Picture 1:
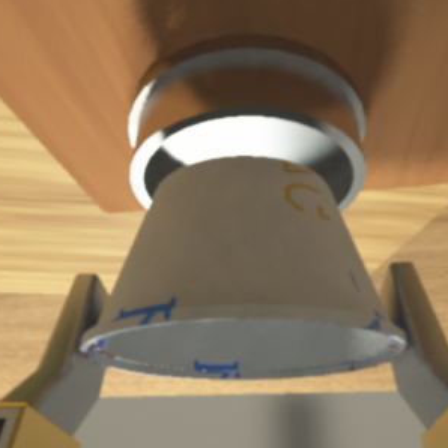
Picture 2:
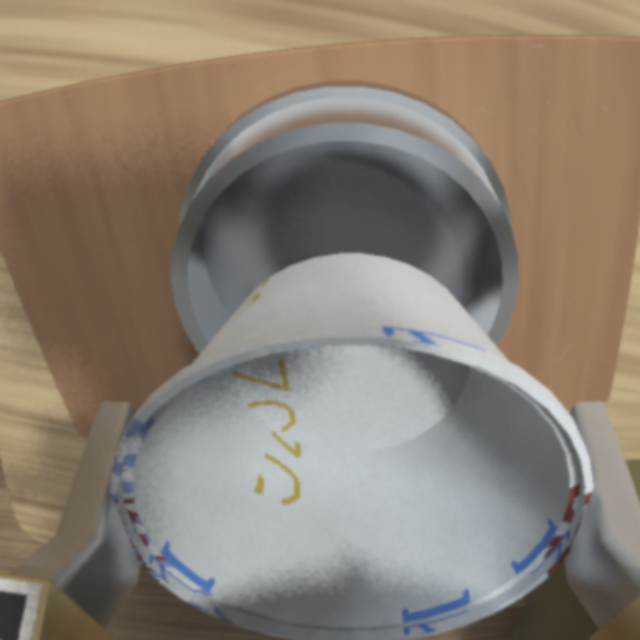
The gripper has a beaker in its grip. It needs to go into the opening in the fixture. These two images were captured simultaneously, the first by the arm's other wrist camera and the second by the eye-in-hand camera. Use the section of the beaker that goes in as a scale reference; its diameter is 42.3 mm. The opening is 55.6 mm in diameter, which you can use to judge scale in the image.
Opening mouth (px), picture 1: (248, 189)
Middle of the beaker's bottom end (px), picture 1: (243, 208)
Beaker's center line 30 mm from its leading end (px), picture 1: (244, 333)
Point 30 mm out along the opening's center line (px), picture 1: (250, 296)
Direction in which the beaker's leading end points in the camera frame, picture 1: [-0.01, -0.89, 0.46]
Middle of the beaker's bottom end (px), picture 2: (350, 364)
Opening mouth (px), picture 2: (344, 292)
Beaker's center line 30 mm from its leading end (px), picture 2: (351, 502)
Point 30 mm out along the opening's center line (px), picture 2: (343, 409)
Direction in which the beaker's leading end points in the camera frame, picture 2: [-0.01, -0.59, 0.81]
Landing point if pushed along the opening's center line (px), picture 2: (350, 328)
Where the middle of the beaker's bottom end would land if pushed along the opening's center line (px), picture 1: (242, 173)

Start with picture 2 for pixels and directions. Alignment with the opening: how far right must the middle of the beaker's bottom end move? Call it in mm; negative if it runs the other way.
-1.1

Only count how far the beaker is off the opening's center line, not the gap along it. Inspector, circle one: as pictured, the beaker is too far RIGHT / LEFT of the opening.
Right

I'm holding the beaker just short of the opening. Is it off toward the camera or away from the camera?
It's off away from the camera.

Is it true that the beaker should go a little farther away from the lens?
No

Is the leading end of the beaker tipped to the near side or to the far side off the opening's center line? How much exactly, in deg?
0°

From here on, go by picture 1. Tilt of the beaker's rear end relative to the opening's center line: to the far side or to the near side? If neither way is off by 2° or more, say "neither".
neither

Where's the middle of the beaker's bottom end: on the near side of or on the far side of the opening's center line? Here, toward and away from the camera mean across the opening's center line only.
Near side

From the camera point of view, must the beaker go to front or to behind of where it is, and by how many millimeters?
To behind, 7.6 mm
